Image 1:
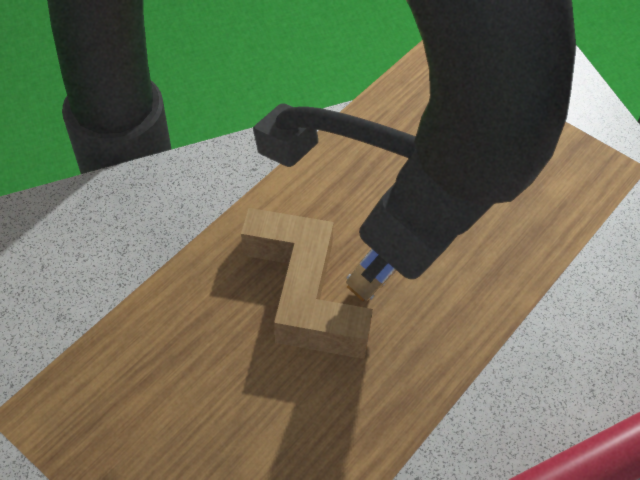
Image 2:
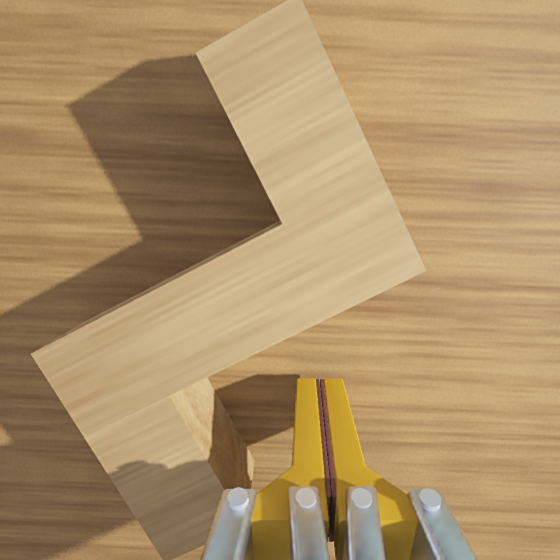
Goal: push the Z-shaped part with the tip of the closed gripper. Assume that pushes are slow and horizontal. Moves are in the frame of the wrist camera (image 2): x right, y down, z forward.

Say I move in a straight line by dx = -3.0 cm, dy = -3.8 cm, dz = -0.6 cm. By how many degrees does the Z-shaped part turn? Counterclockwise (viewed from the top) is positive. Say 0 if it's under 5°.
0

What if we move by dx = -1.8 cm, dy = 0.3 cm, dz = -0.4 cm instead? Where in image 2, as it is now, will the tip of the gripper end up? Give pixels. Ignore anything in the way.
[262, 411]
